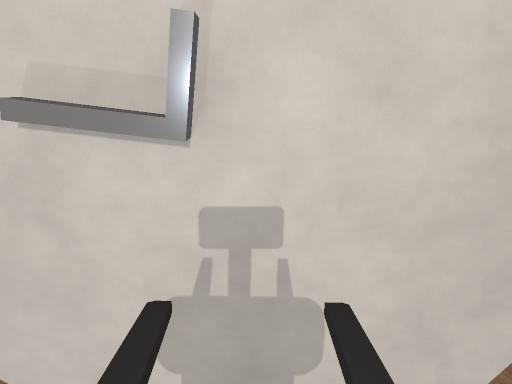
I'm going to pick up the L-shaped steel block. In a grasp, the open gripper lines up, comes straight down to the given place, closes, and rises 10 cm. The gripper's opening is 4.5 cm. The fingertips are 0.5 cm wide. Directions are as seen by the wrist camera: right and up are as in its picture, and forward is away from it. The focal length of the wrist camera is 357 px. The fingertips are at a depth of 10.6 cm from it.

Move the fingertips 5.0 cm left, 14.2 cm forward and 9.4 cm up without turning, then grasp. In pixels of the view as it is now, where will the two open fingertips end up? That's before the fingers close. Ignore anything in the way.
[148, 105] and [213, 106]

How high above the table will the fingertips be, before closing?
0.8 cm

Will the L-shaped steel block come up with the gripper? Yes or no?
Yes

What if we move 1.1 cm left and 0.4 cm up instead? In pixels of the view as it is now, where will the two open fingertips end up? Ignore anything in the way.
[135, 293] and [288, 295]

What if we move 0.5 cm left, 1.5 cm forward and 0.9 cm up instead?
[167, 264] and [300, 265]
